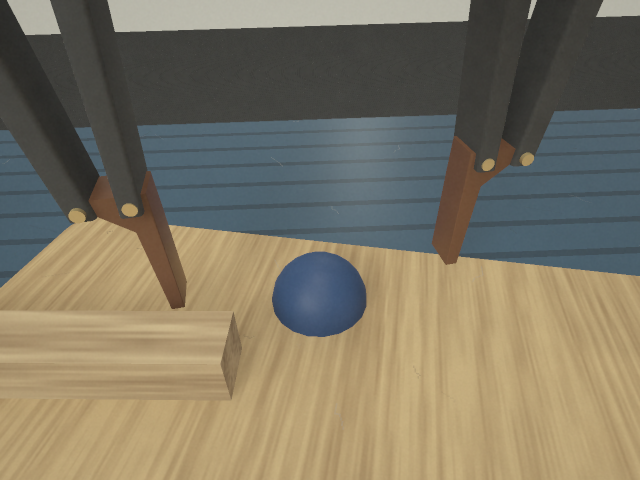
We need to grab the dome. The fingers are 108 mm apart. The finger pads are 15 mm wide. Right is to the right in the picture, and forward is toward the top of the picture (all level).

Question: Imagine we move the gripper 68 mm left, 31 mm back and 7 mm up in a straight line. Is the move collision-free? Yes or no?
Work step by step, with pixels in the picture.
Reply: Path of the gripper's tip: (317, 272) to (124, 322)
Height above the table: 15 mm to 22 mm
After 16 mm, a finger hits the mallet at (120, 311).
Answer: No
